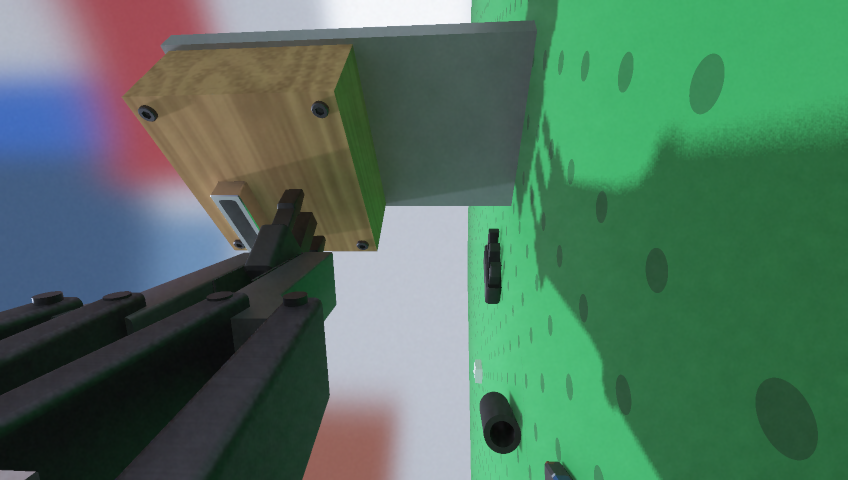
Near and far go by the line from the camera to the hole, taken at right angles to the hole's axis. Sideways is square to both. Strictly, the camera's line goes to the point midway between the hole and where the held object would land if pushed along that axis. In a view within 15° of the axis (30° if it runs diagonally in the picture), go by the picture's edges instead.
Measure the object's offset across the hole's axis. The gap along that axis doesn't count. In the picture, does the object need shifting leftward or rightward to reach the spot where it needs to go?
It needs shifting leftward.

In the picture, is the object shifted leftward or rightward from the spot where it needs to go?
It's shifted rightward.

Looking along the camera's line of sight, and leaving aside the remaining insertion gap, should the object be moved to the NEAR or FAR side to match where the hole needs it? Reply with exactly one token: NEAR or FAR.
FAR

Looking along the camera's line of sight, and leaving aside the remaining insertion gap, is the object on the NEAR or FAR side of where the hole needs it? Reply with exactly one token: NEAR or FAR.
NEAR

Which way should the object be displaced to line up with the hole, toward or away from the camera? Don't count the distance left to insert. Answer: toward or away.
away
